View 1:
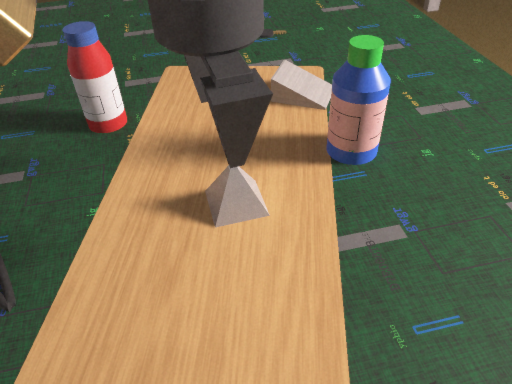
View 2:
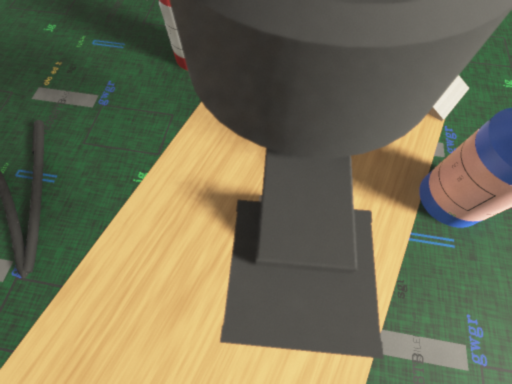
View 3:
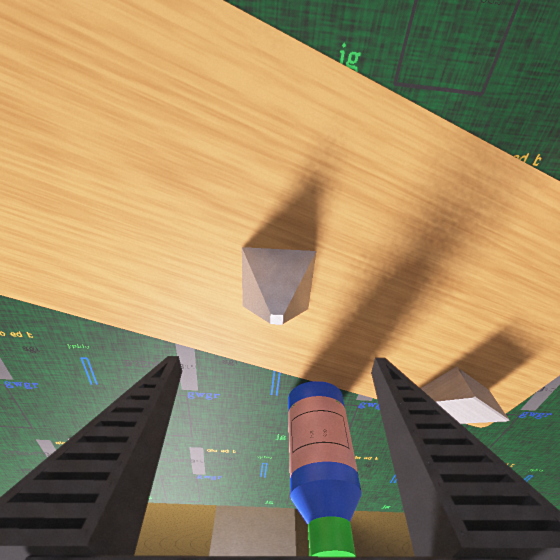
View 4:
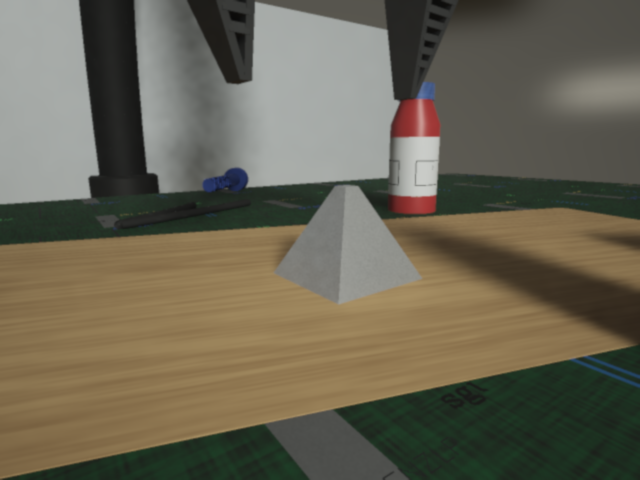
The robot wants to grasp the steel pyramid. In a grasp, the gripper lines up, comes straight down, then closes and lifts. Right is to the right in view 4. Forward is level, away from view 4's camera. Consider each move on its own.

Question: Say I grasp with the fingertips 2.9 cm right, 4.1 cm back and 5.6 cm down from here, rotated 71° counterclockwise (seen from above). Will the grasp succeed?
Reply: No.

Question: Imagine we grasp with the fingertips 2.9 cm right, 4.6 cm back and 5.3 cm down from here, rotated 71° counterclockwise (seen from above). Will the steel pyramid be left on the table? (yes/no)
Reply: yes

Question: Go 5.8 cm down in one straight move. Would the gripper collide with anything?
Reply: No

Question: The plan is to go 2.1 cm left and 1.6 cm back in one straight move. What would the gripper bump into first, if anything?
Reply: Nothing

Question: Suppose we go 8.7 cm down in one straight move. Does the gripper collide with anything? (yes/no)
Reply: yes

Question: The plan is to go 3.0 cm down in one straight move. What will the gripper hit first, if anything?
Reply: Nothing
